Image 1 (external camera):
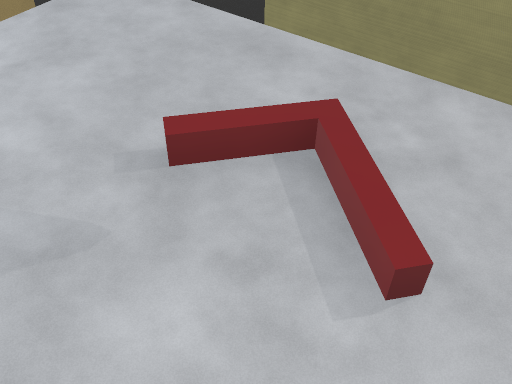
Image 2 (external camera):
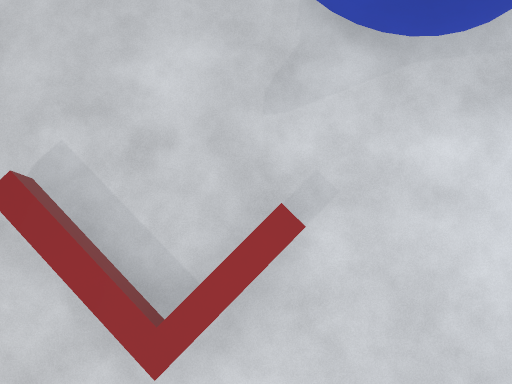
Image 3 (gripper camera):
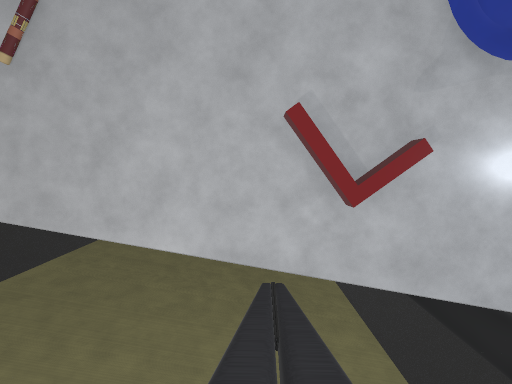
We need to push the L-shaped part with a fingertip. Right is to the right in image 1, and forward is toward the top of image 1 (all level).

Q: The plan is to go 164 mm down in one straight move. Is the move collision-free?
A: Yes.
